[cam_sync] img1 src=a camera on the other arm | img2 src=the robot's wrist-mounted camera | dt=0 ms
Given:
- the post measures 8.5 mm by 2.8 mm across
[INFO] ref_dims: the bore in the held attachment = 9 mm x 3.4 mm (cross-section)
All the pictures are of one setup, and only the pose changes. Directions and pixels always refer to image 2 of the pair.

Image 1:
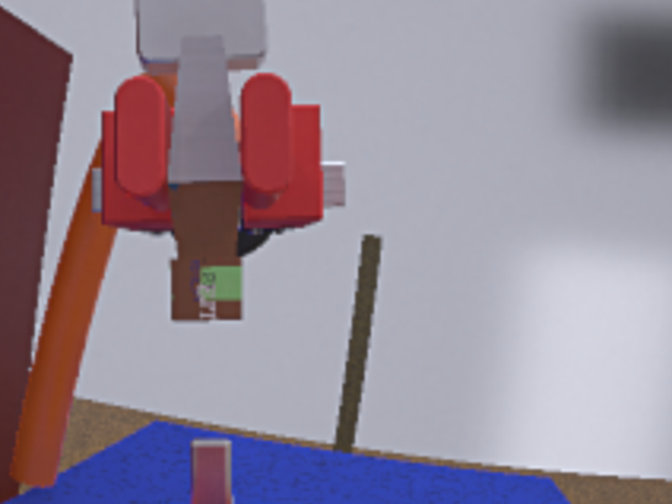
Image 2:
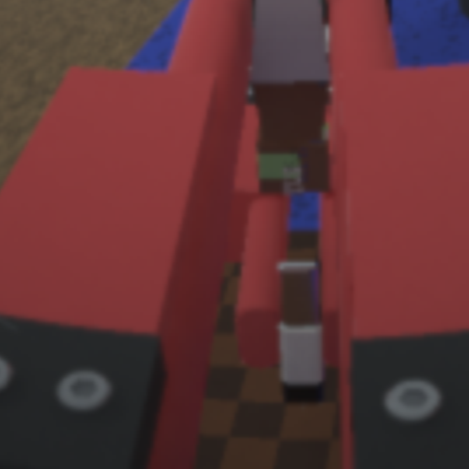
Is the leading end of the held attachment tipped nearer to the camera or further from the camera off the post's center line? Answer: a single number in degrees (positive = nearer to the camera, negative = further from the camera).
0

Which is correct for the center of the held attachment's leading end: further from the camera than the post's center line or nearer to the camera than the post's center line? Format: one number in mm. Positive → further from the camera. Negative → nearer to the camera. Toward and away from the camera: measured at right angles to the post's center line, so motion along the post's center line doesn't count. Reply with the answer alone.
0.0

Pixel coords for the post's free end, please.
(298, 264)

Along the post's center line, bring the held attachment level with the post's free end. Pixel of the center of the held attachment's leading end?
(298, 264)

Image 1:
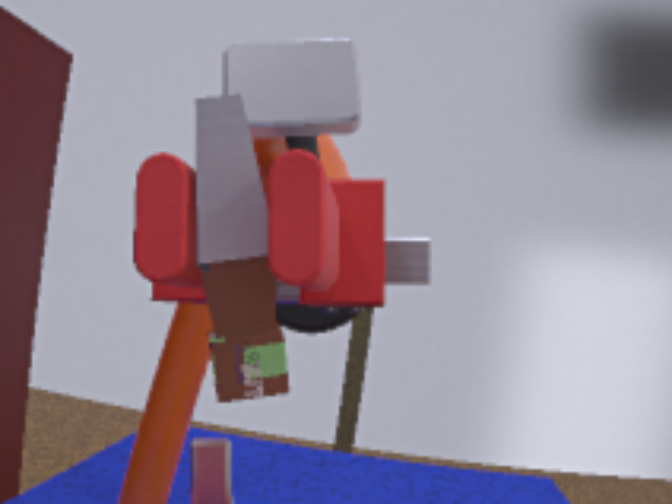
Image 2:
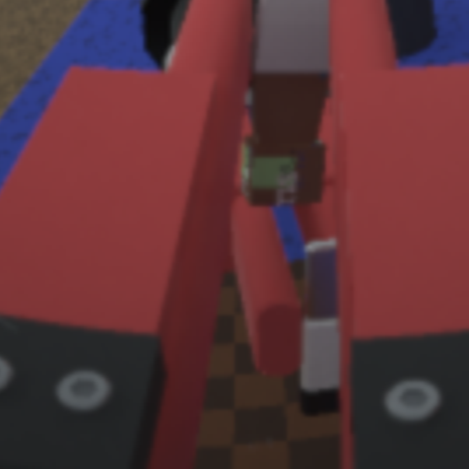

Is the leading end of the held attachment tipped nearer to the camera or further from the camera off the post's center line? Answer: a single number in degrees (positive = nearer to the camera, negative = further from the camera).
11

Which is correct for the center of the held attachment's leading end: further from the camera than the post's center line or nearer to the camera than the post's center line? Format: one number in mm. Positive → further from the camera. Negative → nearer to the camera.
1.6

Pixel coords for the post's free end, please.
(327, 242)

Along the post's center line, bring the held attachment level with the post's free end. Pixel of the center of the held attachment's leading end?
(281, 238)

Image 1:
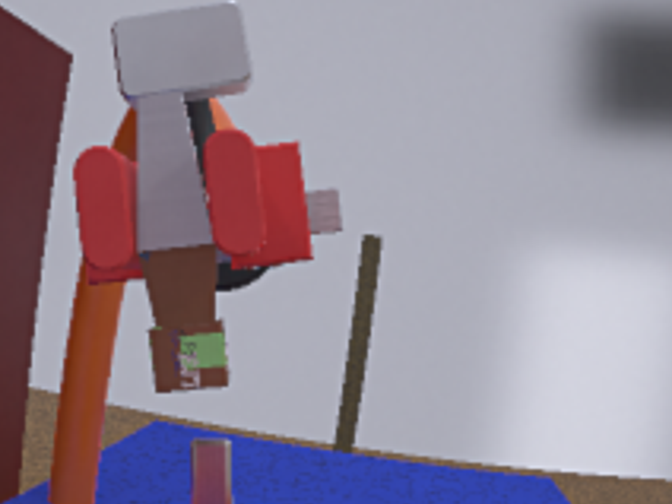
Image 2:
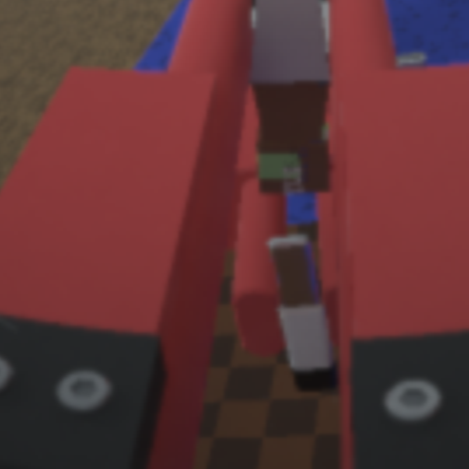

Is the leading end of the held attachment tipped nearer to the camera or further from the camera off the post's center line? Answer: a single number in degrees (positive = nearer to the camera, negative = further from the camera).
-1

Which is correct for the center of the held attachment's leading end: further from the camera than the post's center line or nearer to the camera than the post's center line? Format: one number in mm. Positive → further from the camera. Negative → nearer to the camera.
4.5

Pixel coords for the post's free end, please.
(288, 239)

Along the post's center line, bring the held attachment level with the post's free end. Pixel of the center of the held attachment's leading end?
(302, 223)
